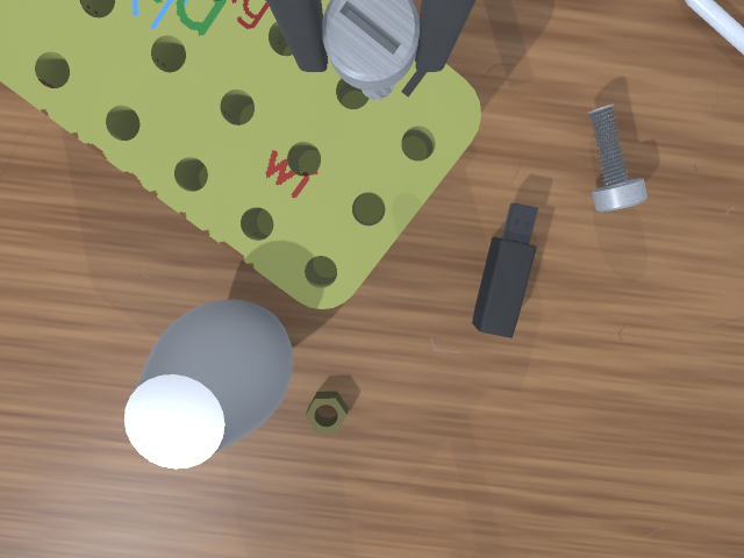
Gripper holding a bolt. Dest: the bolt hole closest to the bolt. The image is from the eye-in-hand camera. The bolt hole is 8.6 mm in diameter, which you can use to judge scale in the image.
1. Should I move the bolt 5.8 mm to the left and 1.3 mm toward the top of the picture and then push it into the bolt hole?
Not yet. Swing the bolt's top 2° to the right, pivoting on its tip. Then make that move, and push it straight in.
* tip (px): [377, 82]
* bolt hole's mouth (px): [353, 91]
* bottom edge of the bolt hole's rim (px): [353, 109]
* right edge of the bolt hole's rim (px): [370, 91]
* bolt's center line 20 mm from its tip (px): [373, 52]
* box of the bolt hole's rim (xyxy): [336, 73, 370, 109]
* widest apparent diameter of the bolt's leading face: 37 px
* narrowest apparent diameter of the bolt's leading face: 35 px
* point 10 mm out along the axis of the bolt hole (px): [351, 80]
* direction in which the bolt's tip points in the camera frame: [0.04, -0.15, 0.99]
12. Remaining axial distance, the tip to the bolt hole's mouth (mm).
Can't tell exactly when looking along the axis: roughly 12 to 26 mm. A look from the side would settle it.
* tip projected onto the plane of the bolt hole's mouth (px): [376, 96]
